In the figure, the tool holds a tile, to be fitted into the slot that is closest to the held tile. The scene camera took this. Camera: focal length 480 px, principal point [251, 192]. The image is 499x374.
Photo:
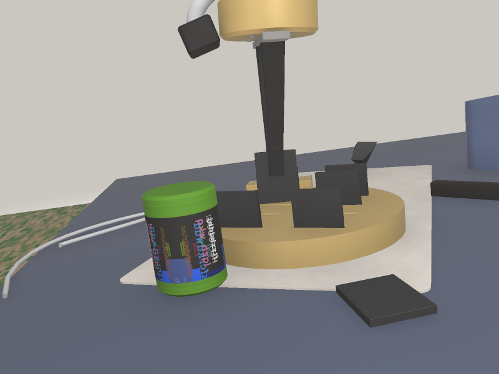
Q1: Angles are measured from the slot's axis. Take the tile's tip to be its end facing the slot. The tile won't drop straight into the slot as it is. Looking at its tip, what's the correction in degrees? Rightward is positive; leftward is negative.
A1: +2°

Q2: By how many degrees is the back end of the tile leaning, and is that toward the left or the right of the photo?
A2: 2°, toward the right.

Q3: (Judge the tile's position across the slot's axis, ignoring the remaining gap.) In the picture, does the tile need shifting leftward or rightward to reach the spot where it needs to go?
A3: It needs shifting leftward.
